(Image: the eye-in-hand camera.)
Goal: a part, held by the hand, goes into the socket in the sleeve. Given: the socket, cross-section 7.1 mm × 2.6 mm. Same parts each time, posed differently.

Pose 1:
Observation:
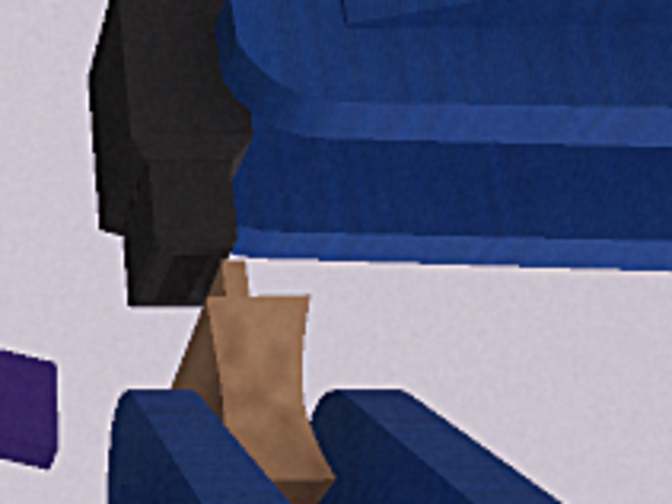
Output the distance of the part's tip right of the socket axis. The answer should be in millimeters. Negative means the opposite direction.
3.2
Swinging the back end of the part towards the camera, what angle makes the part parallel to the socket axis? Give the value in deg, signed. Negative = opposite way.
0
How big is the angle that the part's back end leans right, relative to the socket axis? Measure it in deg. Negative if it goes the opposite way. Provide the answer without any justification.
0
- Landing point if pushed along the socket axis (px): (225, 277)

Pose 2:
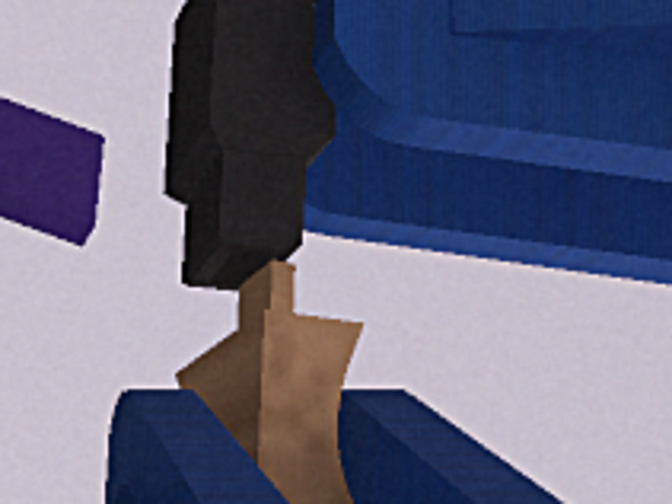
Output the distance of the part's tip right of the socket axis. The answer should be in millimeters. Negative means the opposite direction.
2.0
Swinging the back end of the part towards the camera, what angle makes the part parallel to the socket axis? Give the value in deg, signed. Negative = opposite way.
0
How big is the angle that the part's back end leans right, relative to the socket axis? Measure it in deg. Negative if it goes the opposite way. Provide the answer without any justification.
0
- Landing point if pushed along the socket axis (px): (266, 272)

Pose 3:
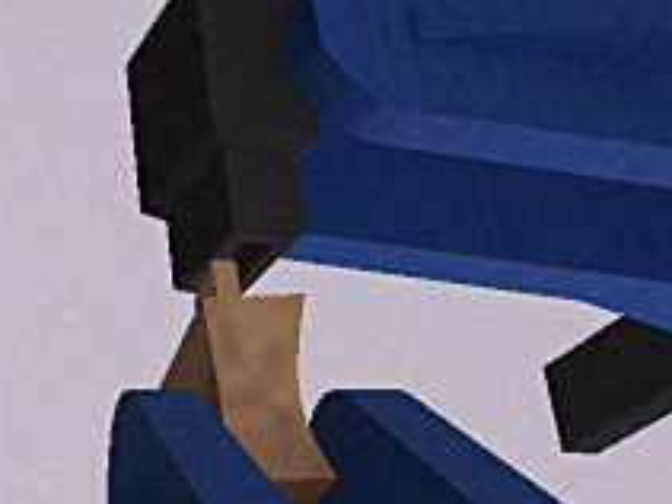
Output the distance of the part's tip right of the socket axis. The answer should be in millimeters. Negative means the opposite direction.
-1.9
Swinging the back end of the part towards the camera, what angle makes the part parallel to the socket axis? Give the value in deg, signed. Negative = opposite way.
1
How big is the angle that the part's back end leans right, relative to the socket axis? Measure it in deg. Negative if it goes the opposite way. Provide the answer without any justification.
2
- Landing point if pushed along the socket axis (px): (210, 247)

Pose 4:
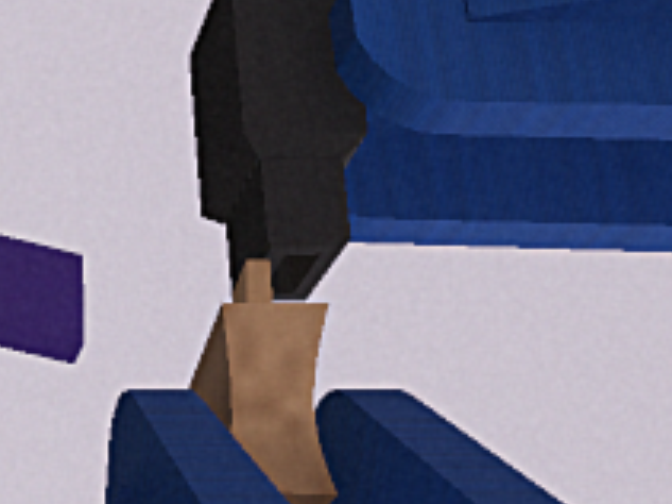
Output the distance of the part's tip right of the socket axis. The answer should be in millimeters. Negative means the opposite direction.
-2.8
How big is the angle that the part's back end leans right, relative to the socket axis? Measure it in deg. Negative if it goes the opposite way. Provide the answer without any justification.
-3
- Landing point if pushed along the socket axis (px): (250, 274)

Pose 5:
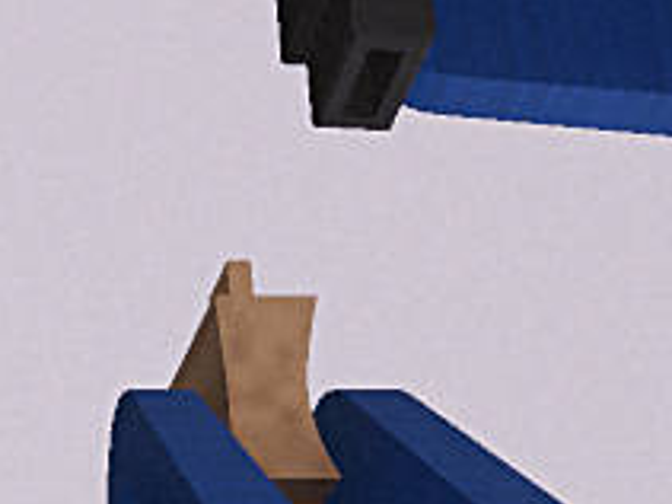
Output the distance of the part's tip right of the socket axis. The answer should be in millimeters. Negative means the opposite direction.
-11.4
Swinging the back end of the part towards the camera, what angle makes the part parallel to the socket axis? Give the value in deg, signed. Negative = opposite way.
8
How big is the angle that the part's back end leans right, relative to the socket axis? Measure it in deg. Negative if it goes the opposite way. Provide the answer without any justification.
2
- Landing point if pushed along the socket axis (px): (221, 152)

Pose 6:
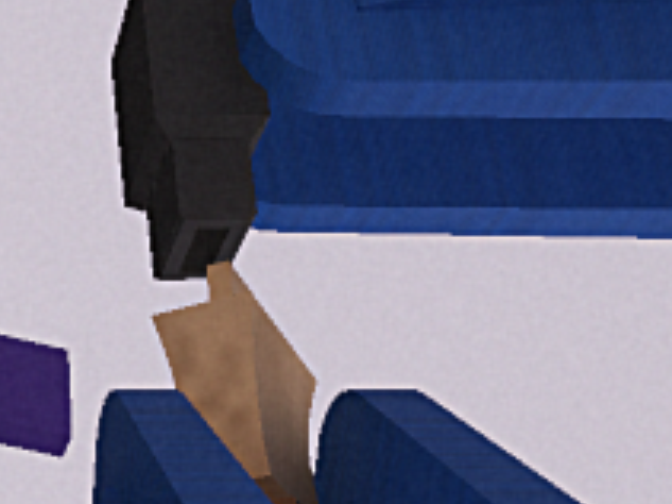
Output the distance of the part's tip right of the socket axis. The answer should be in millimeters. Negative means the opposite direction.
1.7
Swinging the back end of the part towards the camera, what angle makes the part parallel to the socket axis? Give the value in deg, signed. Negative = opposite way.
-1
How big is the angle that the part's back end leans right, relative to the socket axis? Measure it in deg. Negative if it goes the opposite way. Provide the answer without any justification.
-1
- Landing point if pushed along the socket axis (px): (222, 217)

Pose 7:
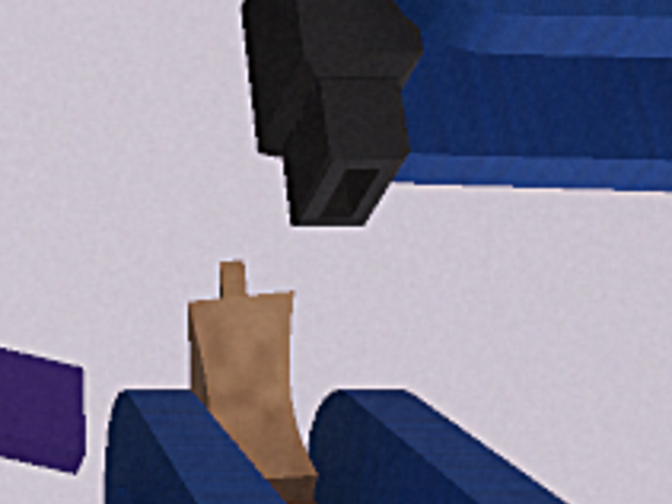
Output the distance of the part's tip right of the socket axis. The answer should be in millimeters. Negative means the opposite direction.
-9.3
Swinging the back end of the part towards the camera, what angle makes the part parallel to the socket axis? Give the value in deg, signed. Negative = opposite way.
0
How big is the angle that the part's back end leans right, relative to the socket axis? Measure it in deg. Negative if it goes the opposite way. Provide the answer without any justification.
0
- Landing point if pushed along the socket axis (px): (222, 197)

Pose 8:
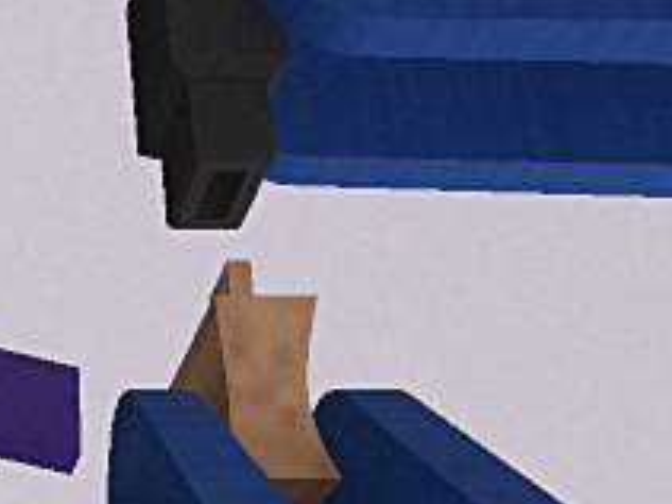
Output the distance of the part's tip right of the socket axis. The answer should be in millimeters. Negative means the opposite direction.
0.0
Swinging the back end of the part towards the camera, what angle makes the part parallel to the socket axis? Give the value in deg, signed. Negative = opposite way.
0
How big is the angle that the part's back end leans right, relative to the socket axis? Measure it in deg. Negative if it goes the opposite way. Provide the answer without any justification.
0
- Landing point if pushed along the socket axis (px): (219, 196)
